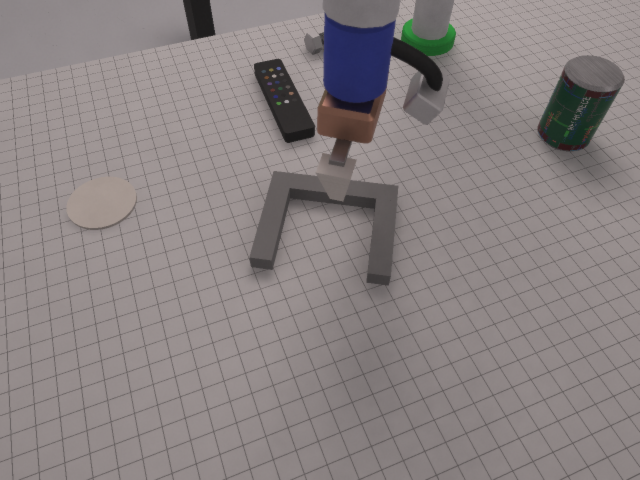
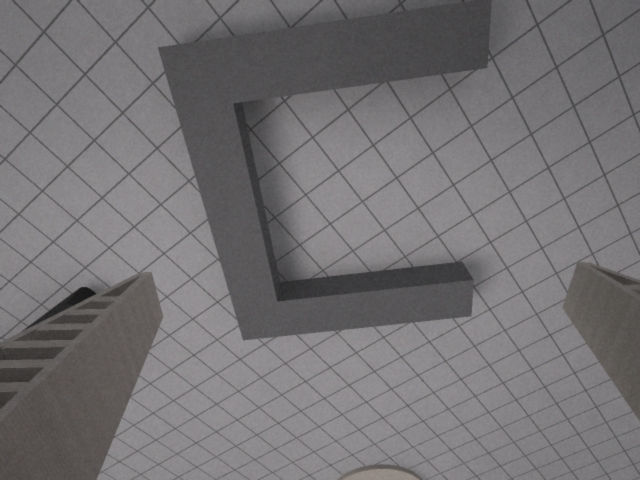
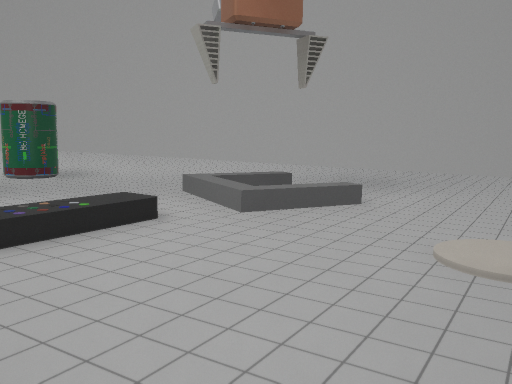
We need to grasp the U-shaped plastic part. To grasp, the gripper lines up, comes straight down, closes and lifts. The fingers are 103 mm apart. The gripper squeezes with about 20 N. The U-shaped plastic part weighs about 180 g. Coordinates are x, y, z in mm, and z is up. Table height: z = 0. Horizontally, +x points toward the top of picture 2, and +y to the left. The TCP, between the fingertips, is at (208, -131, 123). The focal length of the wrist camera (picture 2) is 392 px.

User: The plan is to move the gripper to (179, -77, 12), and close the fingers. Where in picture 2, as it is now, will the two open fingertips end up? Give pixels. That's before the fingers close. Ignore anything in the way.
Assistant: (142, 216) and (334, 211)

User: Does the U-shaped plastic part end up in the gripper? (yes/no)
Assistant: yes

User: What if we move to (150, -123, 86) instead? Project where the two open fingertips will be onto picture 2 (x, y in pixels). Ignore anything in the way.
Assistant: (198, 358) and (453, 352)

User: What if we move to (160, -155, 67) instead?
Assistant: (281, 307) and (518, 302)

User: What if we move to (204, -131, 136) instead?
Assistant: (141, 339) and (595, 329)

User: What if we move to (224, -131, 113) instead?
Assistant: (159, 219) and (564, 210)
